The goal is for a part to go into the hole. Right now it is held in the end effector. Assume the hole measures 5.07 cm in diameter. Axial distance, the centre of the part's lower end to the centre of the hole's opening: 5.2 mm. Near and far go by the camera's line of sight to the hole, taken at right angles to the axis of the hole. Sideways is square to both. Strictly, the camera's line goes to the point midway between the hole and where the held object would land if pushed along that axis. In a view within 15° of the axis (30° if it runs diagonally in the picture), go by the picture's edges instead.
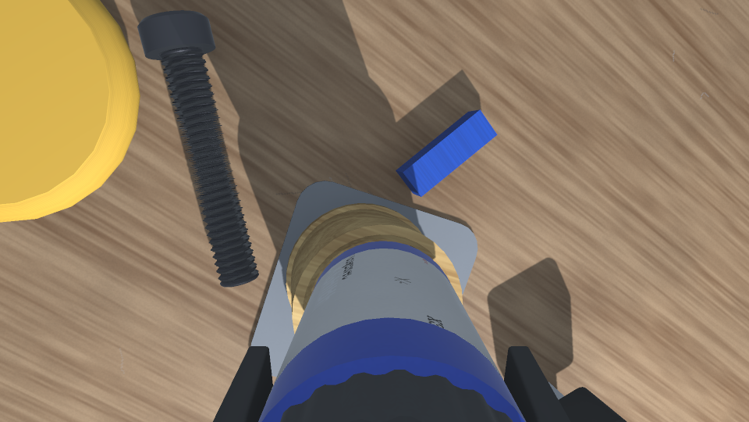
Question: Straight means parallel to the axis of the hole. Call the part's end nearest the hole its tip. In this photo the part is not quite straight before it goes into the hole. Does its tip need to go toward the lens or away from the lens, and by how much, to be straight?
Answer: Toward the lens, 5°
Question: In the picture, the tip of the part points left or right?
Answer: right
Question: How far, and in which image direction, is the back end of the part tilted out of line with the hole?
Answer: 9° to the left
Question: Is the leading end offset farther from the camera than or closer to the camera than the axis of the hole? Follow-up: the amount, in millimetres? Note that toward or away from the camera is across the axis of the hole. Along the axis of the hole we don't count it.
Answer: 2 mm closer
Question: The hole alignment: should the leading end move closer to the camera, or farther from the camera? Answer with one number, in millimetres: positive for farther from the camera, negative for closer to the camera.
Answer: 2
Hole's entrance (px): (380, 310)
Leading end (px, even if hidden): (383, 310)
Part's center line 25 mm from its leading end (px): (384, 341)
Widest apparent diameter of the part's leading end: 133 px
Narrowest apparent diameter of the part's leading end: 127 px
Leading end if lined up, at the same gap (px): (383, 315)
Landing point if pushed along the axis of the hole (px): (380, 305)
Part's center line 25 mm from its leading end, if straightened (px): (400, 340)
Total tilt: 11°
